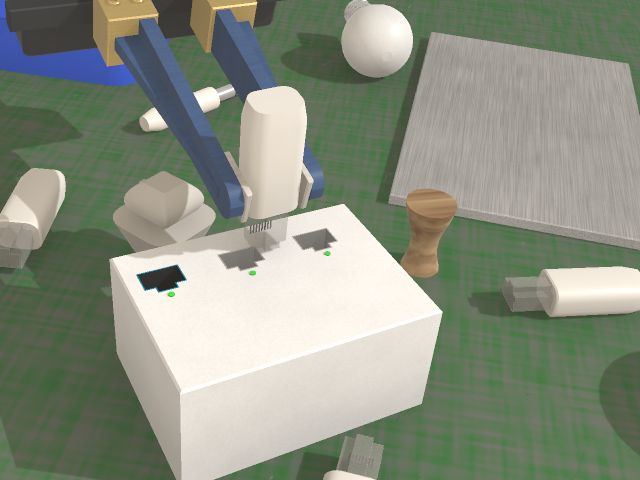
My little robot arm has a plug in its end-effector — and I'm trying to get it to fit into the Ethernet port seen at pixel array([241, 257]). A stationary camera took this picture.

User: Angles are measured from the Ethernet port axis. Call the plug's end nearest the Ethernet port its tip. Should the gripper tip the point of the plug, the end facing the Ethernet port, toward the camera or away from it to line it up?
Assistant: Toward the camera
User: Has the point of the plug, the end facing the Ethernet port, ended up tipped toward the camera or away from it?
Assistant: Away from it
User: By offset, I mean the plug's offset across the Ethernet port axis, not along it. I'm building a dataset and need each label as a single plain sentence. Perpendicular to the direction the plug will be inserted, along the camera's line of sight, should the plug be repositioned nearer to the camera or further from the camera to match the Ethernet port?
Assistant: It should be repositioned nearer to the camera.
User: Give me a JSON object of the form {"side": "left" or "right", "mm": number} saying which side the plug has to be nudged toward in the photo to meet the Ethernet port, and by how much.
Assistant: {"side": "left", "mm": 7.0}
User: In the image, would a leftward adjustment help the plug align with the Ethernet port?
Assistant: Yes
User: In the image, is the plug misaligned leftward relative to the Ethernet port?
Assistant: No
